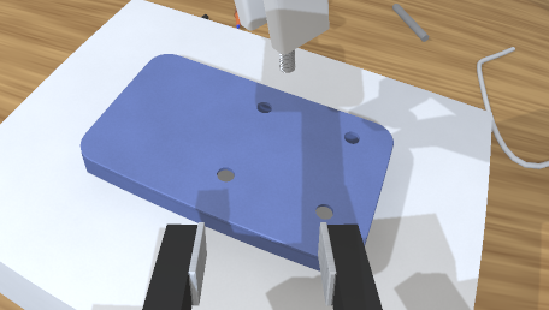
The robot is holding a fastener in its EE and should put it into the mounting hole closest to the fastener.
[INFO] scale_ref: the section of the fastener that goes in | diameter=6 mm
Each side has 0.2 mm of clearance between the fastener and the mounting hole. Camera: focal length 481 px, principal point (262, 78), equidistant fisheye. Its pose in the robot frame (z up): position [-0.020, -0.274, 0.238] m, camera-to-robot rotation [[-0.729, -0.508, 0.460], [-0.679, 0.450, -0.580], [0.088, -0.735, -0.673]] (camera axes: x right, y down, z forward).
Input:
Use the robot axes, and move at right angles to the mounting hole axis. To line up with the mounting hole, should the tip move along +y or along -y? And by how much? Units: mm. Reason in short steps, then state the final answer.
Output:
Move right ≈ -6.7 mm, along [-0.81, -0.59, 0.00]
Move to the far side ≈ 0.8 mm, along [0.59, -0.81, 0.00]
y: -6.7 × -0.59 + 0.8 × -0.81 = 3.3 mm
Answer: 3.3 mm +y

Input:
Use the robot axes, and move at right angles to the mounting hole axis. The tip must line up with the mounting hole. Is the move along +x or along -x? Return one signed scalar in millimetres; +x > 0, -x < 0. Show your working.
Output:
Move right ≈ -6.7 mm, along [-0.81, -0.59, 0.00]
Move to the far side ≈ 0.8 mm, along [0.59, -0.81, 0.00]
x: -6.7 × -0.81 + 0.8 × 0.59 = 5.9 mm
Answer: 5.9

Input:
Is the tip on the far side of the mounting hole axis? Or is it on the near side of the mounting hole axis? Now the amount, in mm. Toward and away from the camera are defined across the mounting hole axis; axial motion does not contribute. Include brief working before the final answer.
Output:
Tip at (287, 68), mounting hole at (264, 107)
Gap along the axis ≈ 23.2 mm
Pushed straight in, it lands at (280, 111)
Its miss has a component of 1.4 px to the near side
Scale that way ≈ 1.75 px/mm
Offset = 1.4 / 1.75 = 0.8 mm
Answer: 0.8 mm to the near side

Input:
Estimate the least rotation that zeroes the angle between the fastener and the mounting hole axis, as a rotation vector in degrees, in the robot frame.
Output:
[2, -9, 0]

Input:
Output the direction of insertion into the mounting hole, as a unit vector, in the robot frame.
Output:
[0.00, 0.00, -1.00]
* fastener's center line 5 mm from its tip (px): (287, 57)
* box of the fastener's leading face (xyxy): [279, 64, 295, 73]
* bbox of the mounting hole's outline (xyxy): [256, 101, 272, 113]
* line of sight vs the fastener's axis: 53°
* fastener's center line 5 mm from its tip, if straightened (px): (289, 58)
